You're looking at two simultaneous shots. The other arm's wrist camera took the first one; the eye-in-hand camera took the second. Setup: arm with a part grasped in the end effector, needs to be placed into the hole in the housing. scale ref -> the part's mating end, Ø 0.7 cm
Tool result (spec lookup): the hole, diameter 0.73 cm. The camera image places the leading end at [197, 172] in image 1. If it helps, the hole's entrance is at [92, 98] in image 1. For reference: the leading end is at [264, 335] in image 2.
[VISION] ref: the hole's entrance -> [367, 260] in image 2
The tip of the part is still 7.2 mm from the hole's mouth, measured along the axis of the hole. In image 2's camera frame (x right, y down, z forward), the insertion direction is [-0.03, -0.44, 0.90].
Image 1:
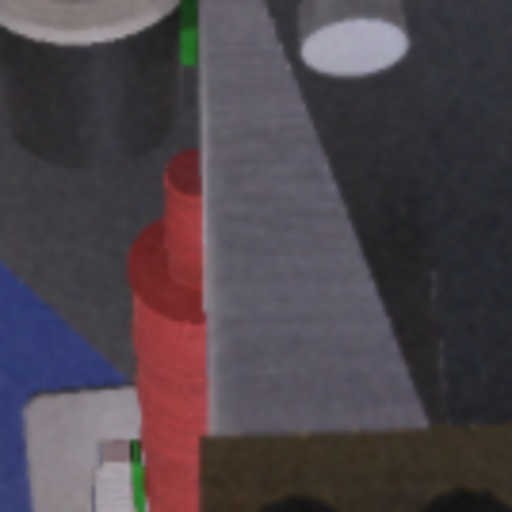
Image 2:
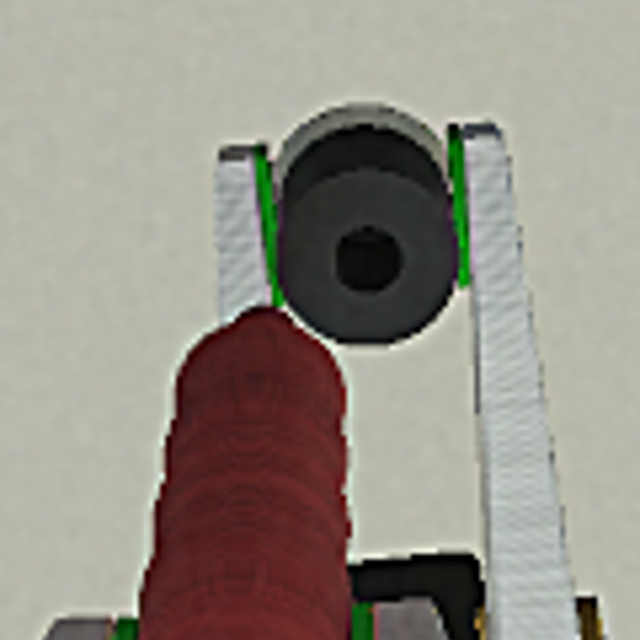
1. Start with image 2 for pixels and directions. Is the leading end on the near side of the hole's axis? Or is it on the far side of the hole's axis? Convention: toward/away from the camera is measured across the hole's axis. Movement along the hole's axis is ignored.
far side
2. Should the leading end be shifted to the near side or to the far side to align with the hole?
near side
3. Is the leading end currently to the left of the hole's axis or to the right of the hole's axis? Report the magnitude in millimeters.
left, 10.6 mm
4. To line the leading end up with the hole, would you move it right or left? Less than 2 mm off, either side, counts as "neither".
right
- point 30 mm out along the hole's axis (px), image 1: [105, 259]
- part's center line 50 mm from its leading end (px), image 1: [198, 401]
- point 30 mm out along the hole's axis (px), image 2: [374, 363]
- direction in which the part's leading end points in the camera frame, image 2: [-0.03, -0.44, 0.90]
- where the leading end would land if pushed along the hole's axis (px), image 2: [266, 311]
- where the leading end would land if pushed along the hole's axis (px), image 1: [197, 129]
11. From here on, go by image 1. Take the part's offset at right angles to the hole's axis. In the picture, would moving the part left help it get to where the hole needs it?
Yes
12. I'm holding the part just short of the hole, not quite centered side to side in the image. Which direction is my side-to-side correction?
Leftward.
